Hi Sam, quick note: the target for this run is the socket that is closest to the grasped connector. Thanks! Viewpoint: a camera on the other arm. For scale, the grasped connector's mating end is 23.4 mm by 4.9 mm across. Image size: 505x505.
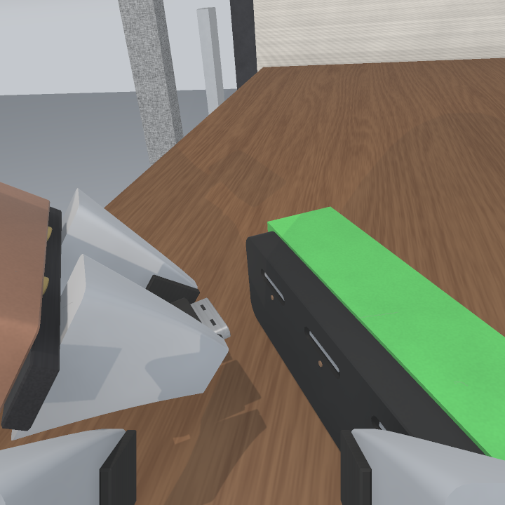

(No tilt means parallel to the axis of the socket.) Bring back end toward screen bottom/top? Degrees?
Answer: Toward screen top, 6°
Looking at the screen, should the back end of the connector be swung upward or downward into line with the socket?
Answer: upward
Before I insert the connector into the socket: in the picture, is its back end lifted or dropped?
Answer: Dropped
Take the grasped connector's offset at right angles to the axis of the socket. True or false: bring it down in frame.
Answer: False
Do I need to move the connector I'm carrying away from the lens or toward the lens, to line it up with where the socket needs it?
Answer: I need to move it away from the lens.
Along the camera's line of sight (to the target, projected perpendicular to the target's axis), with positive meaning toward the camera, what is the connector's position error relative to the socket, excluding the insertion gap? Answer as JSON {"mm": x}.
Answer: {"mm": 4.5}
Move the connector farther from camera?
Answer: Yes
